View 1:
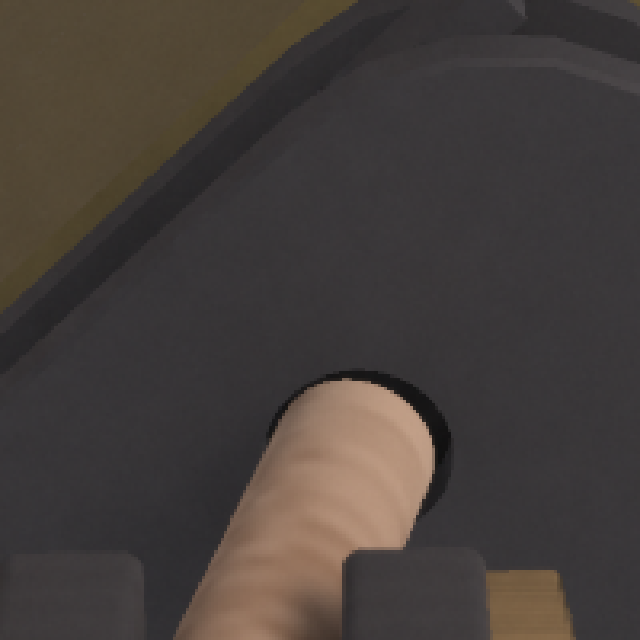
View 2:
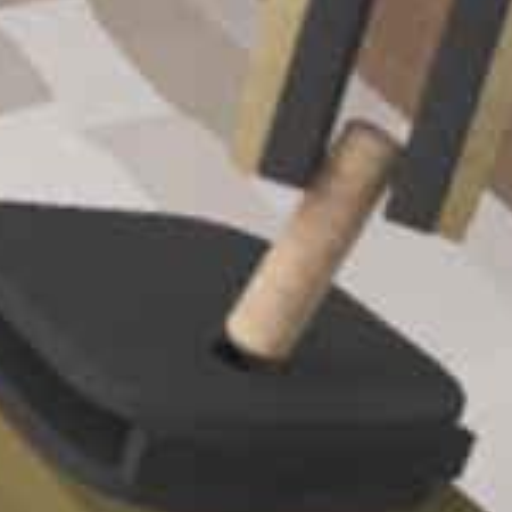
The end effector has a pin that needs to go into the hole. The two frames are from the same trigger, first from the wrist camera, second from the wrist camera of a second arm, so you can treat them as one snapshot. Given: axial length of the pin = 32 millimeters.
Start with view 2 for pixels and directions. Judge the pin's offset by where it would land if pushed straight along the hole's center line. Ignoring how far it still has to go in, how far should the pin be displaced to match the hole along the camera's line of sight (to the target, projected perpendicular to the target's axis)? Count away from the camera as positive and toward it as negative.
+2.1 mm
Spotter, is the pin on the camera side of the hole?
Yes
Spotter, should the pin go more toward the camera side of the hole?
No
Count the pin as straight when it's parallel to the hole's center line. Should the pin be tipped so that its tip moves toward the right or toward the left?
Its tip should move toward the right.
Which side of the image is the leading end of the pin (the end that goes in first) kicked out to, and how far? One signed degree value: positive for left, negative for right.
12°
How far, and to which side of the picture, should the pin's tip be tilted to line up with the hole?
12° to the right
